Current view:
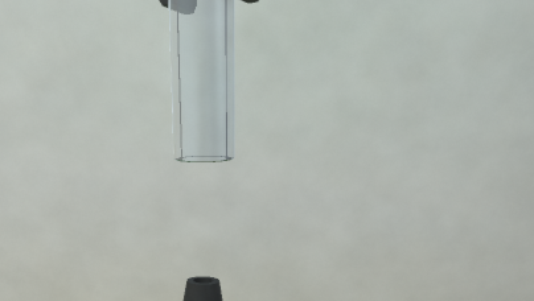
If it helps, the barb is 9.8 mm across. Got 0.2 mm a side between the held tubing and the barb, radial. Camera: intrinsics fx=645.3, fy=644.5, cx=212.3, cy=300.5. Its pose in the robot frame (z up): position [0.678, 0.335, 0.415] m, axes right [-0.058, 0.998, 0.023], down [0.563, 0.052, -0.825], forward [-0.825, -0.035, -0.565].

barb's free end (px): x=203, y=280
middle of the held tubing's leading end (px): x=204, y=158
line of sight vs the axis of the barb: 75°
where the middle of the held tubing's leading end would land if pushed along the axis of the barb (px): x=202, y=280
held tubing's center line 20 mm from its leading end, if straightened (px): x=205, y=62

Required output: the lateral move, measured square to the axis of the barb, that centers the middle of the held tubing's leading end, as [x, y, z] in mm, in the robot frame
[-0.1, 0.1, 0.0]

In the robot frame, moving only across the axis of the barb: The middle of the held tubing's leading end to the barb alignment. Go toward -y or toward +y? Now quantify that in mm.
0.1 mm +y

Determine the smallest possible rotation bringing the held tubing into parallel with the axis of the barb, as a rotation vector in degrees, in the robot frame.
[-1, -3, -1]

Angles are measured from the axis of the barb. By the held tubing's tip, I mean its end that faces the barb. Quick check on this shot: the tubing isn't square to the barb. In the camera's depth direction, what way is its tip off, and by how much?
Away from the camera, 2°

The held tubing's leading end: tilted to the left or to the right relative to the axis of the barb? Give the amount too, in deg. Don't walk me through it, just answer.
2° right
